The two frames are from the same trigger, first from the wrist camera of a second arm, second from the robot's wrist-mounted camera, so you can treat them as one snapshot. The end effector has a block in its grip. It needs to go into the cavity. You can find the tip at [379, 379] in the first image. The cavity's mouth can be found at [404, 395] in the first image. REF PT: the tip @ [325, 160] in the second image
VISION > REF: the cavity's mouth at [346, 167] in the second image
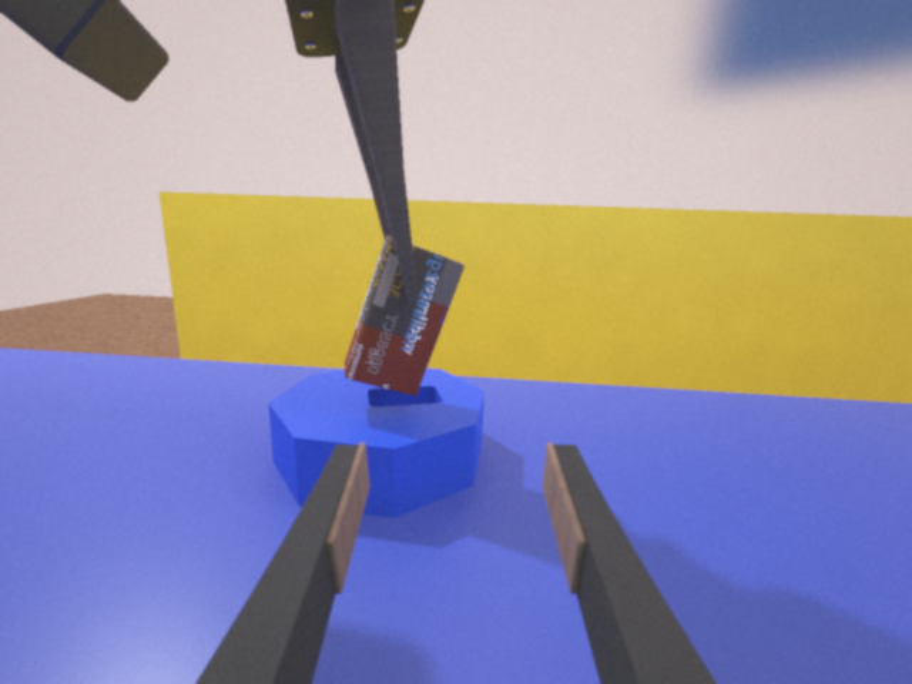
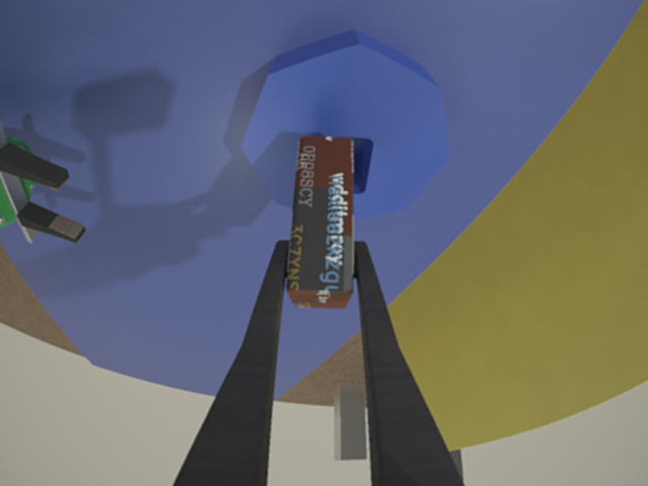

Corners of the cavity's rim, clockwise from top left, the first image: [366, 388], [434, 385], [444, 402], [369, 407]
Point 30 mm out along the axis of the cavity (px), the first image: [404, 348]
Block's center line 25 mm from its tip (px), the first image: [394, 338]
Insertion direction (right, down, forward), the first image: [-0.04, 0.97, 0.26]
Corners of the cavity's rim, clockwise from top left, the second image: [323, 135], [374, 138], [364, 194], [320, 192]
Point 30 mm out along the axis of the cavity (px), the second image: [348, 199]
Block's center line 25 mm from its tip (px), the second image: [323, 199]
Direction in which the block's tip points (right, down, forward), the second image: [0.04, -0.93, 0.37]
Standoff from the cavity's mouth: 16 mm
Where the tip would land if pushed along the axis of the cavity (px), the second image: [325, 144]
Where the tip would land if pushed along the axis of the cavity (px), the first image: [380, 405]
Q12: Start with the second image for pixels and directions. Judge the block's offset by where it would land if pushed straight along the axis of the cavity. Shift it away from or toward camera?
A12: Away
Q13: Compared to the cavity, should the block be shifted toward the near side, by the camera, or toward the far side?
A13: Toward the far side, 17 mm.
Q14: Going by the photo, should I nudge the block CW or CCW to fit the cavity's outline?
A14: Nudge it 2° CW.
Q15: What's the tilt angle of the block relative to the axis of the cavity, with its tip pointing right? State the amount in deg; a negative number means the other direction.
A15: 3
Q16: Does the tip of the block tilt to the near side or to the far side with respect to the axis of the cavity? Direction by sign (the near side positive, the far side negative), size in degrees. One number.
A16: 19
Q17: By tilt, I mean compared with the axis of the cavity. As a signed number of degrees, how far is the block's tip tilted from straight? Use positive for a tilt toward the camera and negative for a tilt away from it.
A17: +19°
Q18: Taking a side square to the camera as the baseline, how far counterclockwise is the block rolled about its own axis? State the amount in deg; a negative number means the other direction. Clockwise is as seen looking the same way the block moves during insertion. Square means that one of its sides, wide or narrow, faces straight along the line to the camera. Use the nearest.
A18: 1
